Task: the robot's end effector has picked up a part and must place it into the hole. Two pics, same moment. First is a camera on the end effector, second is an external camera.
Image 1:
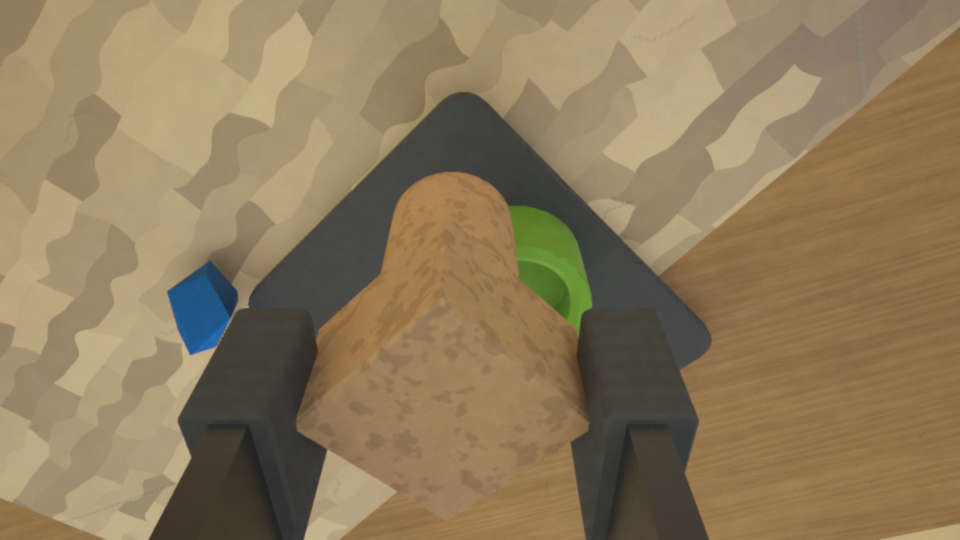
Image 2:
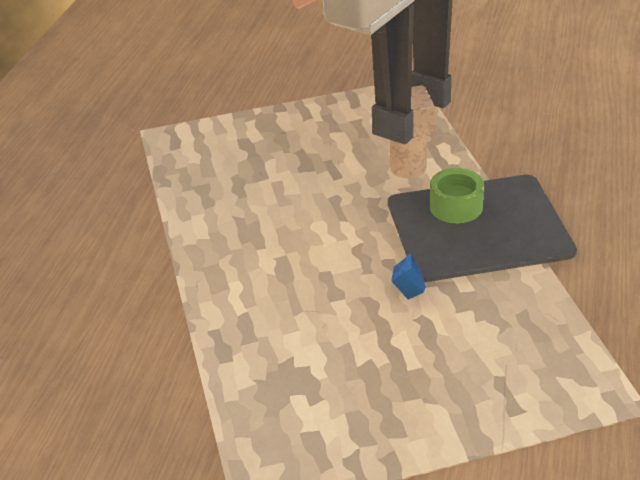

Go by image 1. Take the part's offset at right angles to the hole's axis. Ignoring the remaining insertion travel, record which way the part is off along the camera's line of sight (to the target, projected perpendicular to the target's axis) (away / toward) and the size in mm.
Toward, 29 mm
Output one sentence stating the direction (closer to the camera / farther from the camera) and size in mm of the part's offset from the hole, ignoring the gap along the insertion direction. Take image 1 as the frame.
The part is 29 mm closer to the camera.
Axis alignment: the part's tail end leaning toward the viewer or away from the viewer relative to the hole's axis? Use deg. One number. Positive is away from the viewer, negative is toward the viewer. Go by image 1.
-1
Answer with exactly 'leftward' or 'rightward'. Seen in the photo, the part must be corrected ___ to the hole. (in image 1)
rightward
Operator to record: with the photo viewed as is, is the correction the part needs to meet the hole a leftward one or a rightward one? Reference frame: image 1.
Rightward
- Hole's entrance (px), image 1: (517, 310)
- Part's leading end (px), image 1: (452, 227)
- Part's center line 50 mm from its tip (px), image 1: (445, 408)
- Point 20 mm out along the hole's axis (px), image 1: (522, 366)
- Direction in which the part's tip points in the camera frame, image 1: [-0.02, -0.54, 0.84]
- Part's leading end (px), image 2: (408, 168)
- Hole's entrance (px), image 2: (456, 183)
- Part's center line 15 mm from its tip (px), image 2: (408, 149)
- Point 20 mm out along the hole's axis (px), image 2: (457, 158)
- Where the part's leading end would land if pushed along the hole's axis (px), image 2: (408, 181)
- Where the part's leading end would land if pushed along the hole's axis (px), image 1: (454, 202)
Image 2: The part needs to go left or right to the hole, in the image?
Right
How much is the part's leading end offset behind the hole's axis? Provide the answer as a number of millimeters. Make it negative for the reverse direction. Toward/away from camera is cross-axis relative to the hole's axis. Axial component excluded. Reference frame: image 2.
1
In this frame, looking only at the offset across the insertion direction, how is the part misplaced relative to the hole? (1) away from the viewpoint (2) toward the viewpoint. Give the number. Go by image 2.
1
